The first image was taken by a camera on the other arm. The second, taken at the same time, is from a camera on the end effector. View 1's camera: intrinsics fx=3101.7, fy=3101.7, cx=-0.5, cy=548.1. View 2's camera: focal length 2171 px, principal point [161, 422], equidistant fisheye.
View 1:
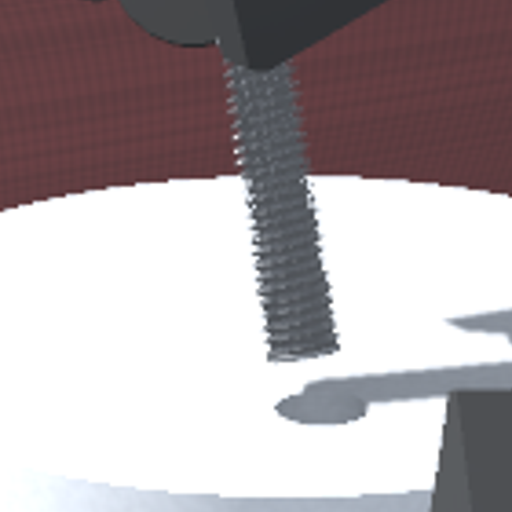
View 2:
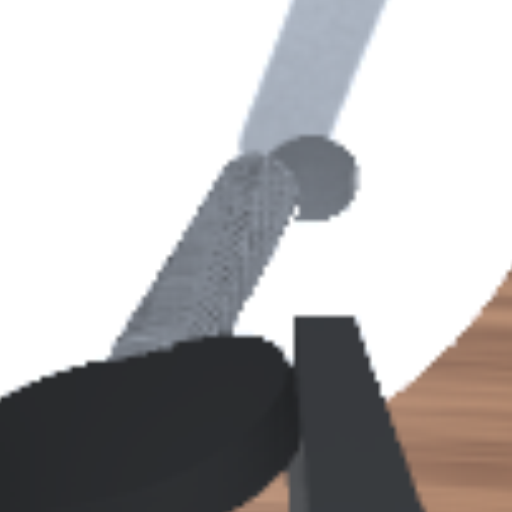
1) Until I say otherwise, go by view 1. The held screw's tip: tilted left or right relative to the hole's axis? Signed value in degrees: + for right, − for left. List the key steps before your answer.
Tip at [304, 355]
20 mm back along its center line: [262, 91]
If it were straight, that would be at [307, 99]
The difference has a component of 45.6 px left
At about 13.65 px/mm, that's 45.6 / 13.65 = 3.3 mm
Its rear end leans asin(3.3 / 20) = 9° that way, so its tip points right
Answer: +9

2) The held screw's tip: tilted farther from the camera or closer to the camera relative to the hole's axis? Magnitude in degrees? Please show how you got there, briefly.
If it were straight, the held screw would be seen about 69° from end-on
It's seen about 84° from end-on
Its rear end leans 84 - 69 = 15° farther from the camera, so its tip points closer to the camera
Answer: Closer, 15°

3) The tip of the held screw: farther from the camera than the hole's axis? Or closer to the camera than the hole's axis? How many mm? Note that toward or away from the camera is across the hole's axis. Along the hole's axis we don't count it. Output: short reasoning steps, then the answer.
View 1: tip at [304, 355], hole at [321, 408]
View 2: tip at [259, 190], hole at [310, 180]
Let g be the gap along the axis, d the offset away from view 1's camera, and s the offset to the right in view 1
s ≈ -1.4 mm
In view 1 it looks 3.9 mm out along the axis: 0.93 g + 0.38 d = 3.9
In view 2 it looks 0.3 mm out along the axis: 0.48 g - 0.58 d - 0.66 s = 0.3
Solving: g = 2.8 mm, d = 3.4 mm
Answer: Farther, 3.4 mm
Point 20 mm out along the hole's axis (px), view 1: [325, 150]
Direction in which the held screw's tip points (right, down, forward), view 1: [0.17, 0.97, 0.16]
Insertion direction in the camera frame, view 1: [0.03, 0.91, 0.42]
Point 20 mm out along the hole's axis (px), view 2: [329, 333]
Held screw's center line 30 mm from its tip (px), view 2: [120, 431]
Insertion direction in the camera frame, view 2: [0.00, -0.57, 0.82]
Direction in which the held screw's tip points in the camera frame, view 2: [0.30, -0.55, 0.78]
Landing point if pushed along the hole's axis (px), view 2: [258, 170]
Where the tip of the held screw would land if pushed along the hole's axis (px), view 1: [303, 391]
